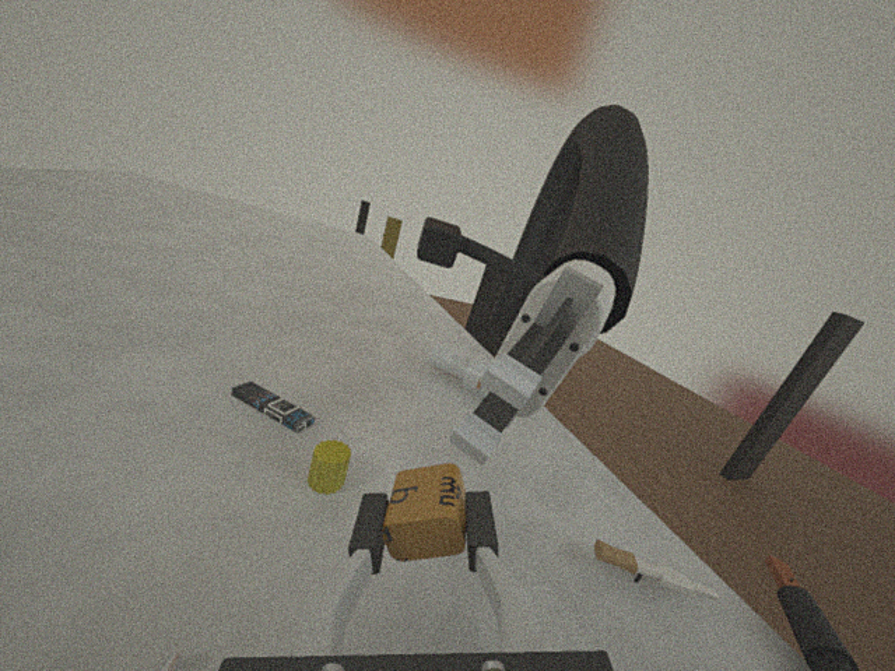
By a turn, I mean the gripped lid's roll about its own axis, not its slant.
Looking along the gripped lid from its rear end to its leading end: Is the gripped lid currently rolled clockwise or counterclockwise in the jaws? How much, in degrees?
counterclockwise, 13°
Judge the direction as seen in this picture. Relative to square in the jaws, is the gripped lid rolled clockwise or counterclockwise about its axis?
counterclockwise
